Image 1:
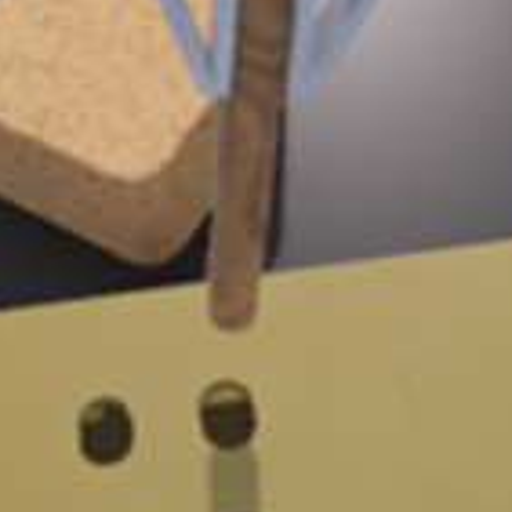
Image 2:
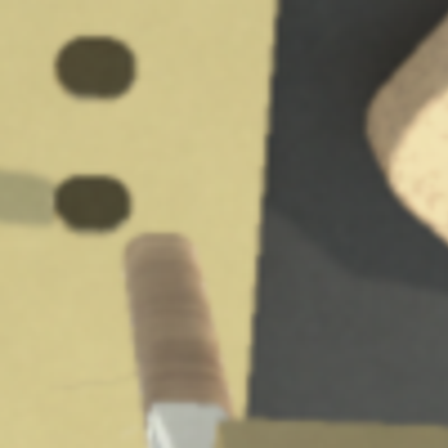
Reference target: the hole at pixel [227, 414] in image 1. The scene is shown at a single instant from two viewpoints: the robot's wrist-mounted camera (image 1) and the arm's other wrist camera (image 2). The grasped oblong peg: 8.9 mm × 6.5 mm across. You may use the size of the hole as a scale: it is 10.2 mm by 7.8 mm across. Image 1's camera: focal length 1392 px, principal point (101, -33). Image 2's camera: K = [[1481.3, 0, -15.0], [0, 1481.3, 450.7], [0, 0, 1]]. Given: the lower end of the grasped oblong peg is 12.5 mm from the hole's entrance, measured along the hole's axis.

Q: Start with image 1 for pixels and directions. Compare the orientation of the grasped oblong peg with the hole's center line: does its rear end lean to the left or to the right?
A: Right
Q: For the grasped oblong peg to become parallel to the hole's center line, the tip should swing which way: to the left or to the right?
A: Right
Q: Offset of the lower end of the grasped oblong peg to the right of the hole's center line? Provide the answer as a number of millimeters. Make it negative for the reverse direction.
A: 2.8
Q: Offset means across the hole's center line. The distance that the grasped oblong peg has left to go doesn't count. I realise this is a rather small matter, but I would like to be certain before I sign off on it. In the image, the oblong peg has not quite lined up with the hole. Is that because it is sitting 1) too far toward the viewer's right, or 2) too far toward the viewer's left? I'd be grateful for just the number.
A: 1
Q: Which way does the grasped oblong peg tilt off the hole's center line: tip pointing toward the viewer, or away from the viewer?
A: Toward
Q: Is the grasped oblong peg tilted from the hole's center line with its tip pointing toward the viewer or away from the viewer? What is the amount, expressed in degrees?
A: Toward, 6 deg
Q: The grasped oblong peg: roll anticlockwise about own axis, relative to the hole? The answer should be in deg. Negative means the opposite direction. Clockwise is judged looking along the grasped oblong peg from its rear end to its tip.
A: -3
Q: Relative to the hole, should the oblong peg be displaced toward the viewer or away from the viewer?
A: Toward the viewer
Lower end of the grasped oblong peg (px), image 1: (231, 305)
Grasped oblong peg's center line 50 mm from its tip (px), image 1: (258, 20)
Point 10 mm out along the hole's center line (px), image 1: (221, 377)
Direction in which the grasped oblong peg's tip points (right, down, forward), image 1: [0.00, 0.78, 0.62]
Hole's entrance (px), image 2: (91, 204)
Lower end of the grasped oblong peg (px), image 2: (160, 258)
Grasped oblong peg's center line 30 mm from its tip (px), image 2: (184, 391)
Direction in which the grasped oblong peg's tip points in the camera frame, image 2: [0.02, -0.55, 0.83]
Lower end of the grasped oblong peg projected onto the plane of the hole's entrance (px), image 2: (161, 228)
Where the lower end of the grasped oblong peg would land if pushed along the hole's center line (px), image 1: (238, 353)
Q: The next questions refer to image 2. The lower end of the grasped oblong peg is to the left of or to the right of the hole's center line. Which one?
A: Right
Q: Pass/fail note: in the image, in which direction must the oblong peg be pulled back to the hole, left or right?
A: Left
